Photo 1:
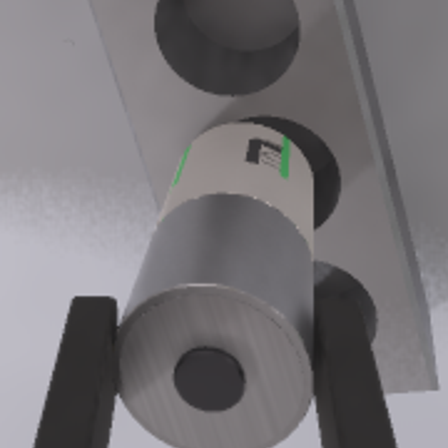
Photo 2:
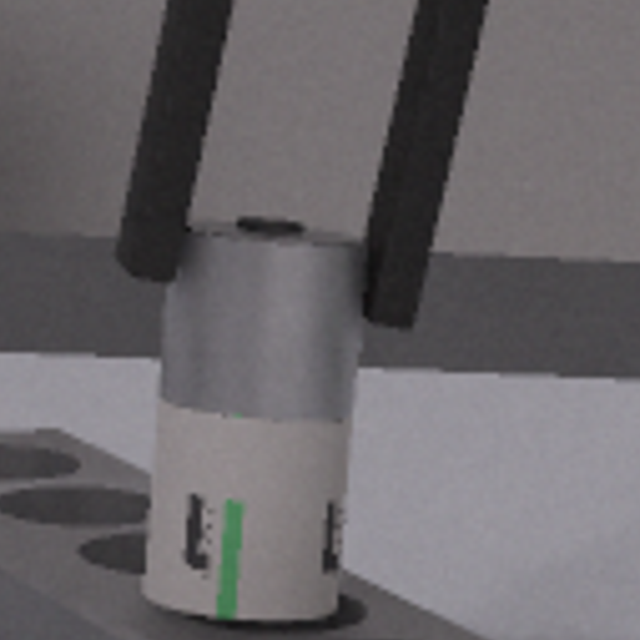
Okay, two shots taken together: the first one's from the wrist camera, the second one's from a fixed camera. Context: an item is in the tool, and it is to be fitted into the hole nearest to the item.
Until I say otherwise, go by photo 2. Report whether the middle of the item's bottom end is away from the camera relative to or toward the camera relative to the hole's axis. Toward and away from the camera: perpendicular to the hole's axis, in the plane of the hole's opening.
Toward
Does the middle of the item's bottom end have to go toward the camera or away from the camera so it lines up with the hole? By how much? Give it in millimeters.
2 mm away
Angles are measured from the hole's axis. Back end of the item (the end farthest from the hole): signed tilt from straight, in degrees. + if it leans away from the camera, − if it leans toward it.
4°
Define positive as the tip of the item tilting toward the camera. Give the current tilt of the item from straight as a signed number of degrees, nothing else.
4
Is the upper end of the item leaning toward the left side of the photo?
No
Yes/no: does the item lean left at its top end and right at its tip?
no
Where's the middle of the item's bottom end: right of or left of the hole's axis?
Left
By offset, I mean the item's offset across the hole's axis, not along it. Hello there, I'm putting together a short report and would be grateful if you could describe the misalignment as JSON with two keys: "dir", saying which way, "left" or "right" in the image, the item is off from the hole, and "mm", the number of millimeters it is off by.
{"dir": "left", "mm": 4}
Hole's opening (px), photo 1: (269, 179)
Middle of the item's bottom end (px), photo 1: (244, 185)
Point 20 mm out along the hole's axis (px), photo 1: (256, 243)
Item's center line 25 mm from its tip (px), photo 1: (230, 262)
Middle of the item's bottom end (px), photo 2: (240, 602)
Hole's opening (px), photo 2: (271, 607)
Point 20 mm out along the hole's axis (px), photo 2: (277, 463)
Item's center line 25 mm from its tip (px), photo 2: (254, 419)
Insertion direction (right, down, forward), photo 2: [-0.06, 0.96, 0.28]
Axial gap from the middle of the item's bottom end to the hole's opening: 1 mm
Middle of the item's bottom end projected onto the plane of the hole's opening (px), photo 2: (239, 610)
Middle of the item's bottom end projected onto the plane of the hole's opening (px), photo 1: (245, 182)
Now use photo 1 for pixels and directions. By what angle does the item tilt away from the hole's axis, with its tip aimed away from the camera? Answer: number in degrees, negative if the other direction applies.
4
